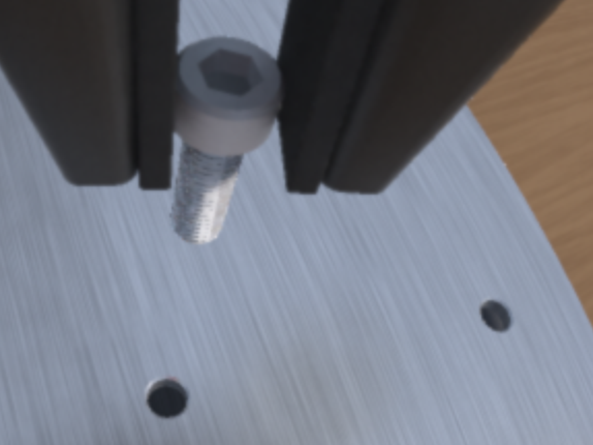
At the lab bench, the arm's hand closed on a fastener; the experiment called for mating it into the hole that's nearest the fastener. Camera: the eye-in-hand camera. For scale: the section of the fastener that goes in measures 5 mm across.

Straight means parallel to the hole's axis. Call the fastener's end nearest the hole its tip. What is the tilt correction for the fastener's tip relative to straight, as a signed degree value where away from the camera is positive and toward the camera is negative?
-6.2°
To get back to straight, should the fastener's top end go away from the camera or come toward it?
Away
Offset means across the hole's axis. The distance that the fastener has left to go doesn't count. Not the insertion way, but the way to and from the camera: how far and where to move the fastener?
6 mm closer to the camera
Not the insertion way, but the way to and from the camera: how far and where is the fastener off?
6 mm too far from the camera
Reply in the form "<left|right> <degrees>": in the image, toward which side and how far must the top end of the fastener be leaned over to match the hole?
left 2.2
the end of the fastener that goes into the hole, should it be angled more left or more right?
right
